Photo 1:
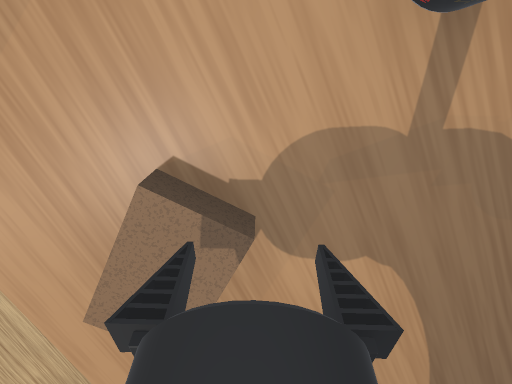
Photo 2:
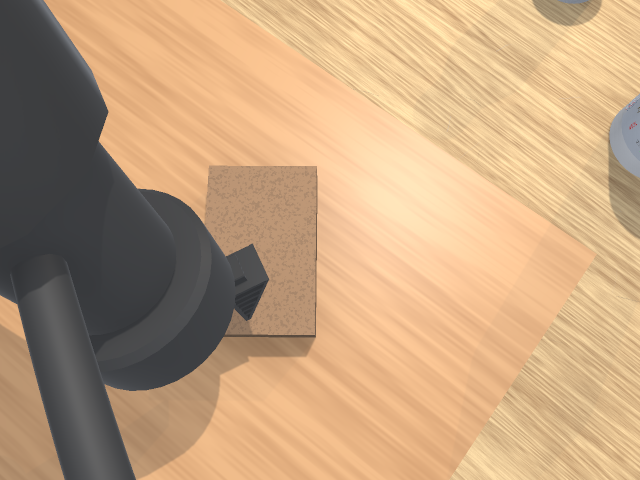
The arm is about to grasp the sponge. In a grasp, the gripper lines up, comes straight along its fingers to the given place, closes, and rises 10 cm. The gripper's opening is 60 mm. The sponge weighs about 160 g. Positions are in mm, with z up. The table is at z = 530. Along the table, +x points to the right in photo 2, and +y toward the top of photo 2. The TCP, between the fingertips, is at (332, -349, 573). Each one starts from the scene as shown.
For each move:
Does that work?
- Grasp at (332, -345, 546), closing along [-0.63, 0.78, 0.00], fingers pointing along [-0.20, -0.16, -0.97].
No.
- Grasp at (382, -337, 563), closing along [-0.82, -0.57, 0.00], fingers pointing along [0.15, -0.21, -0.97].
No.
